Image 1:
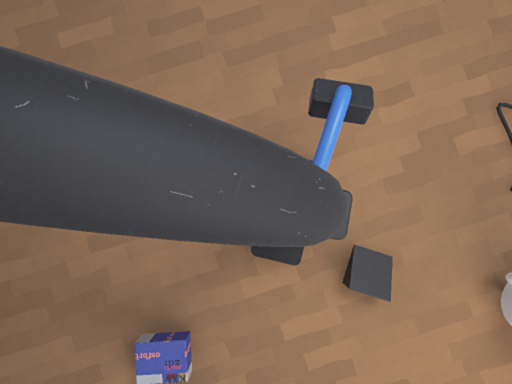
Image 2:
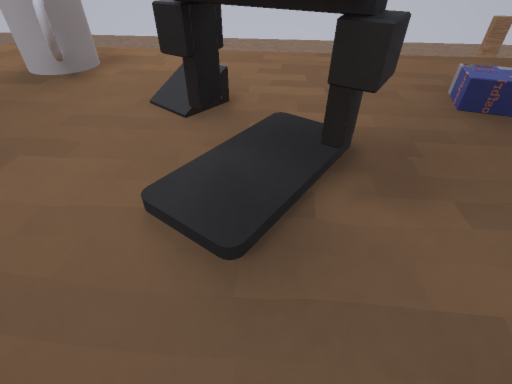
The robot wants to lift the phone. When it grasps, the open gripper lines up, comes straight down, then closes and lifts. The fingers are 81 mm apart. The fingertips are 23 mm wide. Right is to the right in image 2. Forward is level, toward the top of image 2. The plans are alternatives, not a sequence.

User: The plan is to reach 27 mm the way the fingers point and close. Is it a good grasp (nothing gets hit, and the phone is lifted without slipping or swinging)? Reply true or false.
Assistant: false

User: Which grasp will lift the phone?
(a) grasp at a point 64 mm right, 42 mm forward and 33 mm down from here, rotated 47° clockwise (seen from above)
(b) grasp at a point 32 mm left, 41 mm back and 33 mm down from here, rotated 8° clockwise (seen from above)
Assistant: (b)

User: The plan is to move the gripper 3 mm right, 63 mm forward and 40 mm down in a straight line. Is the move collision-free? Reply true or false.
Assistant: false

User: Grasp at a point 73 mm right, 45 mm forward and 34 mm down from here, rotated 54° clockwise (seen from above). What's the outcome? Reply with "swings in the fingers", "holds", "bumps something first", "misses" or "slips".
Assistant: slips

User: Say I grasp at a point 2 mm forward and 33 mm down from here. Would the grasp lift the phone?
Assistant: Yes.

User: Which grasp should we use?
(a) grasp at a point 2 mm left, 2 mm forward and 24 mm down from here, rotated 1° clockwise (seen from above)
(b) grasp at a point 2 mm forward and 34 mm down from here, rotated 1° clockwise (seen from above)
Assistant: (b)

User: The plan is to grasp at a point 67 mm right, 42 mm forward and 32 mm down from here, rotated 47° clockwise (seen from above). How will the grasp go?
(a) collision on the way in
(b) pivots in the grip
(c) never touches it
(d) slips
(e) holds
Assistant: d

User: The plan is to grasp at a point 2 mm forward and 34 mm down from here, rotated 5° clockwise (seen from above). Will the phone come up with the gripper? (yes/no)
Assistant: yes

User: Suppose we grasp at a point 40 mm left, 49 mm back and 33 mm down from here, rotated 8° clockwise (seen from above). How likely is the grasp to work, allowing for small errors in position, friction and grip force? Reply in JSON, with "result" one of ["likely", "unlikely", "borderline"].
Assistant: {"result": "likely"}

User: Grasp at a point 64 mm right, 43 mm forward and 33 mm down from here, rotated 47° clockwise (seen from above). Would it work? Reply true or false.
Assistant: false

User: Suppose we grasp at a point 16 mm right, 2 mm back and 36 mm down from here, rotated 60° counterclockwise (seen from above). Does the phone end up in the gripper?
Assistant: No

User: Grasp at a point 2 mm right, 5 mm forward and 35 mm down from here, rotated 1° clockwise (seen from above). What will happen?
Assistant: It's held firmly, and lifts cleanly.
